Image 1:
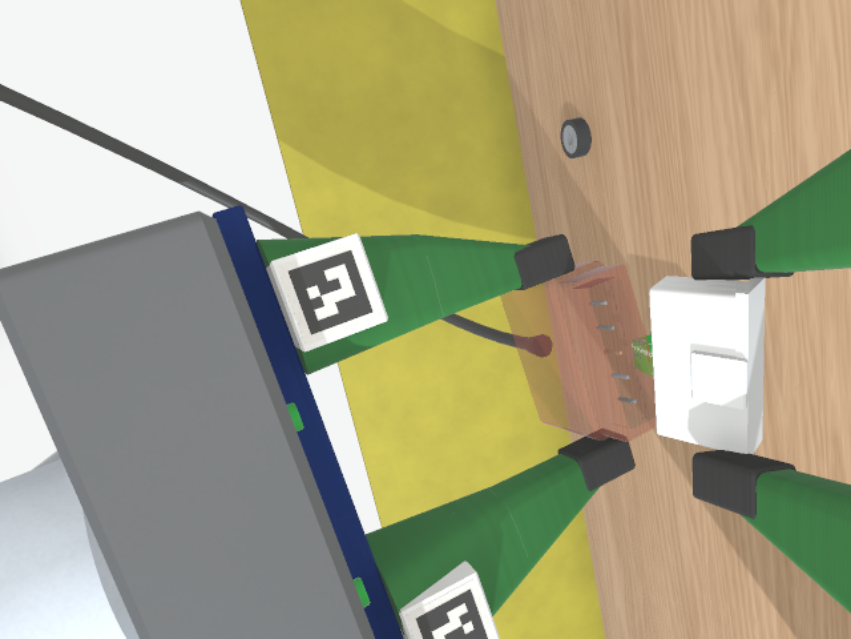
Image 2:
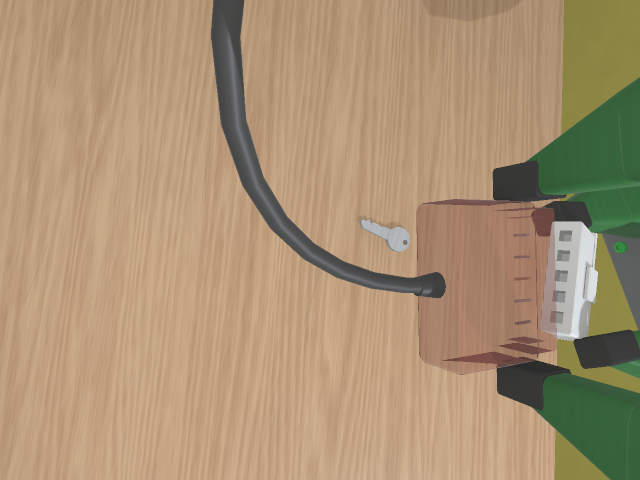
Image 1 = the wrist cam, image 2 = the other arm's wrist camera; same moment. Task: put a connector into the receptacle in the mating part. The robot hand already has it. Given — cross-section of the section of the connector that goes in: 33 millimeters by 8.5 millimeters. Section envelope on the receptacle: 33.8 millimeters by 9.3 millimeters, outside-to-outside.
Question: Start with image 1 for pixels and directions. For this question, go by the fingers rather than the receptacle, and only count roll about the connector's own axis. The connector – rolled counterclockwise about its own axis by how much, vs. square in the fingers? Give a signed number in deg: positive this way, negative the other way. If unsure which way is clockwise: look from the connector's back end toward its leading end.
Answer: 21
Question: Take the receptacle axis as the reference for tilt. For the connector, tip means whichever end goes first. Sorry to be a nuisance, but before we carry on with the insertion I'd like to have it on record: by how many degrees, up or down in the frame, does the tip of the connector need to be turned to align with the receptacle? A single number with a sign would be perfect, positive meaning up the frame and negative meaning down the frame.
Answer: -4°
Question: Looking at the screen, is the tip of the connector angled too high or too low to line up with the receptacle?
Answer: Too high
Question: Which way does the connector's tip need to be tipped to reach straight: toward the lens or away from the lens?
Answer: Away from the lens, by 25°.
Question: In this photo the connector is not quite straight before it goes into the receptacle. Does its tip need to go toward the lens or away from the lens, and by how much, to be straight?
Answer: Away from the lens, 25°
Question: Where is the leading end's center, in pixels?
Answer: (661, 357)
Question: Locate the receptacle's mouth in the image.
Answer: (625, 353)
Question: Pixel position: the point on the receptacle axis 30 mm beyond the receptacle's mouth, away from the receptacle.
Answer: (737, 363)
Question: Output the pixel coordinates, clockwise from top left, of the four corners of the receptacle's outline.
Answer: (587, 288), (620, 275), (660, 414), (629, 430)
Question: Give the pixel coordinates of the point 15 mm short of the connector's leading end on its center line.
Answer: (739, 370)
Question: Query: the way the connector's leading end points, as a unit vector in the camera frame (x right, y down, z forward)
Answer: [-0.71, -0.12, 0.69]
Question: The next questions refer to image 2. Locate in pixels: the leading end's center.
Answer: (561, 275)
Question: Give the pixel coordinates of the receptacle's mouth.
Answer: (533, 277)
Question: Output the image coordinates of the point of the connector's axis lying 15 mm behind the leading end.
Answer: (574, 284)
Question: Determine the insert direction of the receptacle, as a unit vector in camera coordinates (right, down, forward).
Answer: [-0.90, 0.01, -0.44]
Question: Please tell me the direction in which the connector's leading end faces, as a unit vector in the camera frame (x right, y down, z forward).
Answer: [-0.65, -0.25, -0.72]
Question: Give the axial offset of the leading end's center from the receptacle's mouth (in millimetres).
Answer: 12 mm
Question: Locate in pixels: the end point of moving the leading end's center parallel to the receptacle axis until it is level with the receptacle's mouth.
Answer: (533, 277)
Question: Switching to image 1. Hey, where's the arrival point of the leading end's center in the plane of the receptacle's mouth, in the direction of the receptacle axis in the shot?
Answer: (624, 353)
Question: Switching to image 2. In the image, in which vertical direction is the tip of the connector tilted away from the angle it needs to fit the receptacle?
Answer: Up
